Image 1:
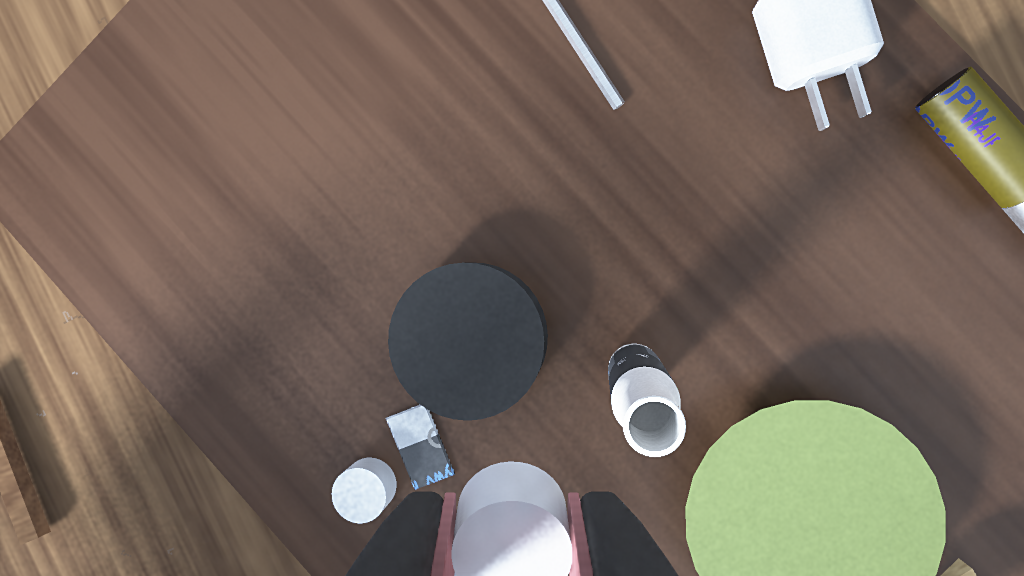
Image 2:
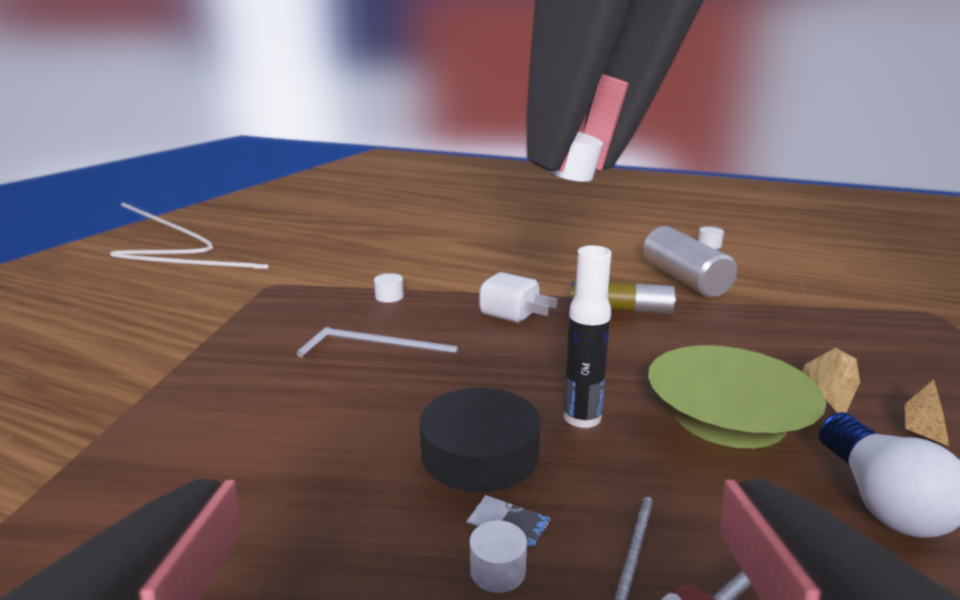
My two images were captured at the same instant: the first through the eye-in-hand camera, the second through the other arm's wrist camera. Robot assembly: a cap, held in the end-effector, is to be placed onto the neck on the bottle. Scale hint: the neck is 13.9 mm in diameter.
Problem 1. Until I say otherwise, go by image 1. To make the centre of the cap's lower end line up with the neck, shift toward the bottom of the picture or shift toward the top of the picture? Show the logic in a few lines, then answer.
Leading end at x=511, y=510, neck at x=654, y=426
Gap along the axis ≈ 38.6 mm
Pushed straight on, it lands at x=531, y=451
Its miss has a component of 29.0 px toward the bottom of the picture
Scale that way ≈ 4.36 px/mm
Offset = 29.0 / 4.36 = 6.7 mm
Answer: Up
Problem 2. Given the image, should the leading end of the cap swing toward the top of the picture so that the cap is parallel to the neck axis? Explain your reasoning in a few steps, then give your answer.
Leading end at x=511, y=510
10 mm back along its center line: x=511, y=543
If it were straight, that would be at x=504, y=532
The difference has a component of 11.6 px toward the bottom of the picture
At about 6.08 px/mm, that's 11.6 / 6.08 = 1.9 mm
Its tail end leans asin(1.9 / 10) = 11° that way, so its leading end points toward the top of the picture
Answer: No
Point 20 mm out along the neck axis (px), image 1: x=662, y=450
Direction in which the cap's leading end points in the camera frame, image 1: [0.00, -0.23, 0.97]
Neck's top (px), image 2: x=594, y=251
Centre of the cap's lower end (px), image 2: x=567, y=172
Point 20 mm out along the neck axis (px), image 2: x=598, y=205
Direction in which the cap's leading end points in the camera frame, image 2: [-0.21, 0.87, 0.45]
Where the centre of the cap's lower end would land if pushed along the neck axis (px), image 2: x=561, y=270
